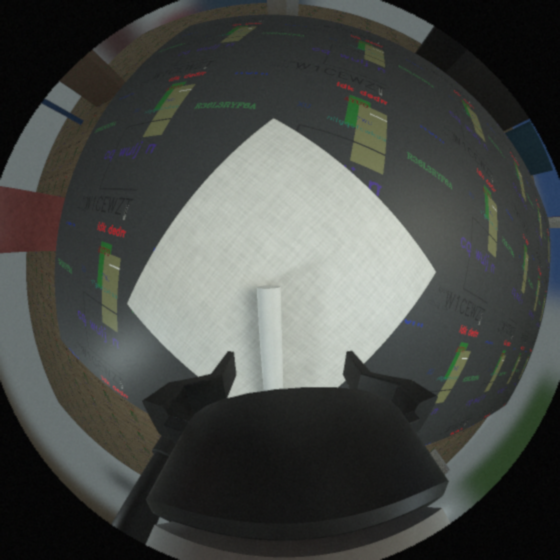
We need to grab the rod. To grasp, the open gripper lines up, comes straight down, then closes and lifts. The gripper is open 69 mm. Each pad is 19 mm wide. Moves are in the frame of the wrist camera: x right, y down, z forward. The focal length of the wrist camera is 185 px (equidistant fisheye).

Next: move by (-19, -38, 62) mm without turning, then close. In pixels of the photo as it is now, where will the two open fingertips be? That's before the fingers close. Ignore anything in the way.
(229, 296) and (304, 296)

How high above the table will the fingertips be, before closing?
29 mm

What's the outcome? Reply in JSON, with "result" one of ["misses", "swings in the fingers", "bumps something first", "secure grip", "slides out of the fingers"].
{"result": "misses"}
